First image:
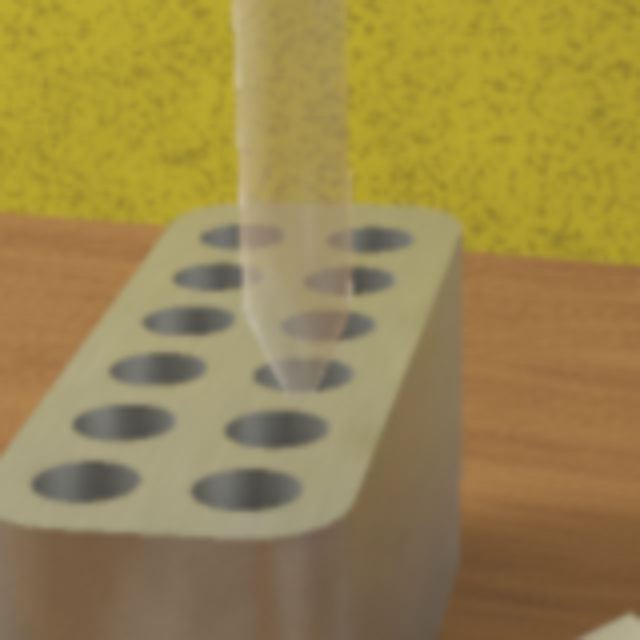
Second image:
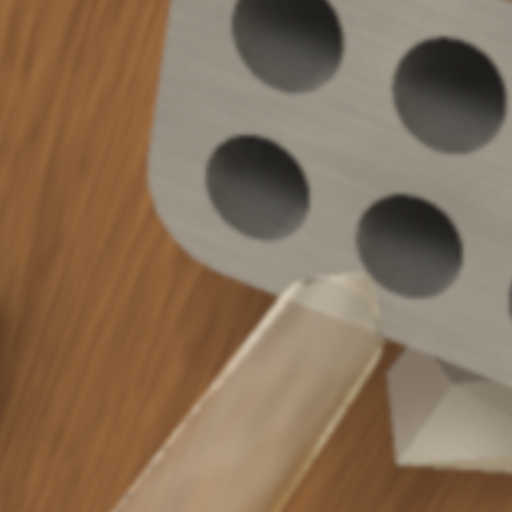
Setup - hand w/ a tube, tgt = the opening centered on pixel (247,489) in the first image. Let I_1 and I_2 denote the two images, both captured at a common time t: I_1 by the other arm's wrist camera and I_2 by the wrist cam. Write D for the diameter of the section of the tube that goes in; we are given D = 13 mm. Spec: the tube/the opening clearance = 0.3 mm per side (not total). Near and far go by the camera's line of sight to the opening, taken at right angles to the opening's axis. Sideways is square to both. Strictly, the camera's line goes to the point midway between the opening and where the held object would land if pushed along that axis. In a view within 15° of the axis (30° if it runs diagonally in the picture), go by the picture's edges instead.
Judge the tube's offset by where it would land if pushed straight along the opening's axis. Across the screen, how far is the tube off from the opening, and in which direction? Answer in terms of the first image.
6.7 mm to the right
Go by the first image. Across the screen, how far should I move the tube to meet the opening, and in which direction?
6.7 mm to the left
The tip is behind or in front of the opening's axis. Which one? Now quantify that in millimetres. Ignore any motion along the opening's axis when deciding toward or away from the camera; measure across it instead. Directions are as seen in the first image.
15.4 mm behind
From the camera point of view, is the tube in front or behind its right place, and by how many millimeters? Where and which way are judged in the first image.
Behind, 15.4 mm
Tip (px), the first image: [300, 396]
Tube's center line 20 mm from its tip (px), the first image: [296, 241]
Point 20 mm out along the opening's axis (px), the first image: [242, 331]
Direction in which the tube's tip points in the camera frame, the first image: [0.06, 0.92, 0.38]
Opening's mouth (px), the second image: [257, 188]
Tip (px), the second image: [361, 285]
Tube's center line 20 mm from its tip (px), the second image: [302, 366]
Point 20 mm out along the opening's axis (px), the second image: [191, 261]
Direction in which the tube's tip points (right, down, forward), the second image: [0.28, -0.58, 0.77]
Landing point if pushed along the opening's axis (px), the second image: [376, 263]
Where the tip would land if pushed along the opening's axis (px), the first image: [301, 440]
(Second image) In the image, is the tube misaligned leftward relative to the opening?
No
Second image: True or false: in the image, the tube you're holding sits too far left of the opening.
False
